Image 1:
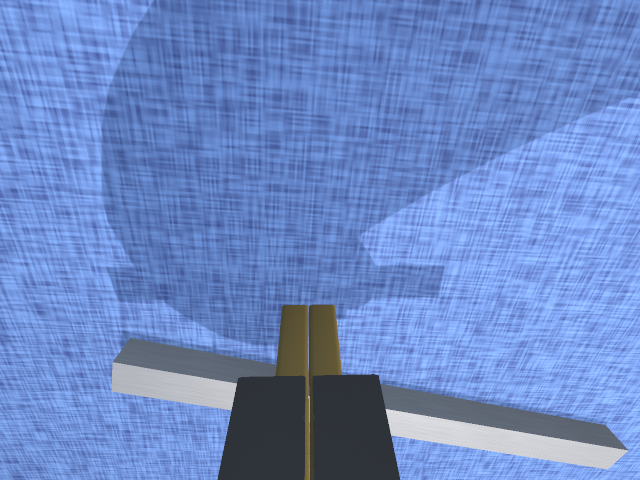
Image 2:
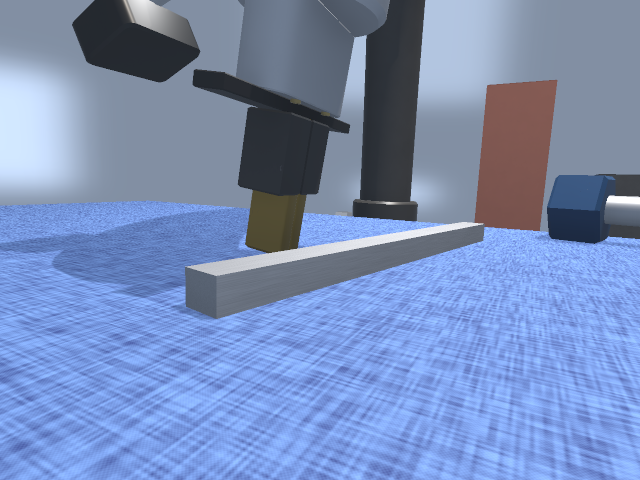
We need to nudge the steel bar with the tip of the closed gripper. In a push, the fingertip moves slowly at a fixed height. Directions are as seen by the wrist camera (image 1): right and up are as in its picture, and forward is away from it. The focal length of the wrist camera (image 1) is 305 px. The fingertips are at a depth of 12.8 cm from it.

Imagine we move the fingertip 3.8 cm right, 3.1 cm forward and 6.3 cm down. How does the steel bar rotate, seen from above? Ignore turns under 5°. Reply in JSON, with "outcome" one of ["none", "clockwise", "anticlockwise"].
{"outcome": "anticlockwise"}
